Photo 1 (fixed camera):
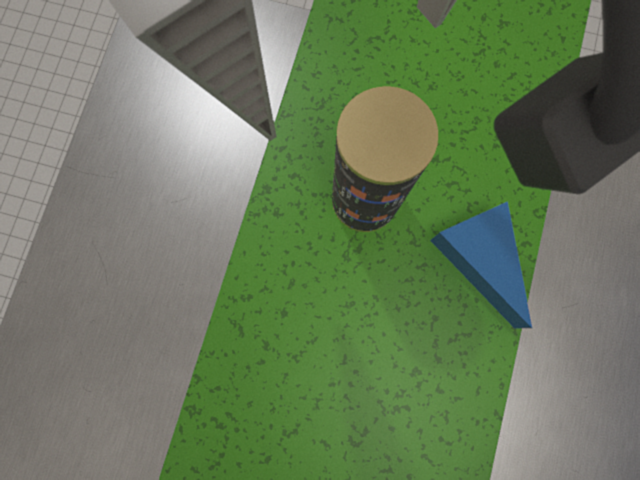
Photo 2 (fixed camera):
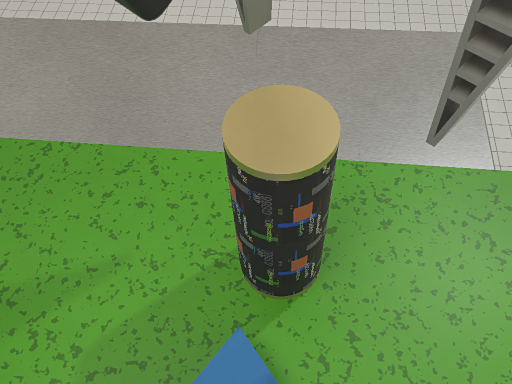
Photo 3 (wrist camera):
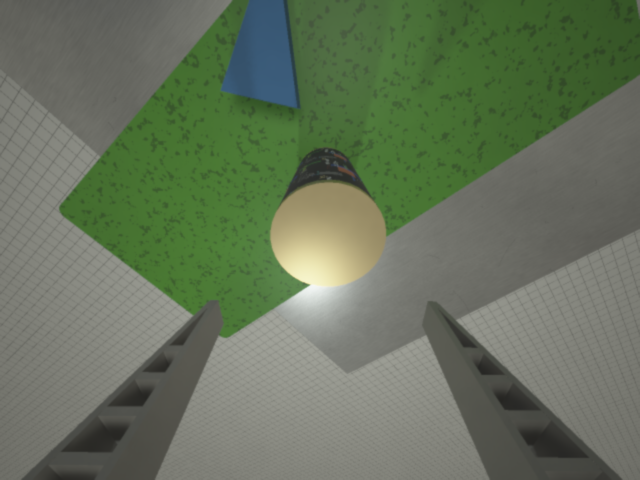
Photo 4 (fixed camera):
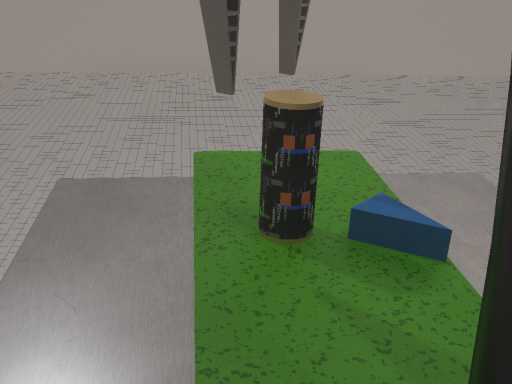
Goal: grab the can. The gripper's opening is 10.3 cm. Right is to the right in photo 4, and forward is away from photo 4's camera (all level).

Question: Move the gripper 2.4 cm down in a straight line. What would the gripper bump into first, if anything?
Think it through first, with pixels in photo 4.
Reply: Path of the gripper's tip: (258, 82) to (257, 108)
Height above the table: 14.0 cm to 11.6 cm
Nothing is in the way.
Answer: Nothing
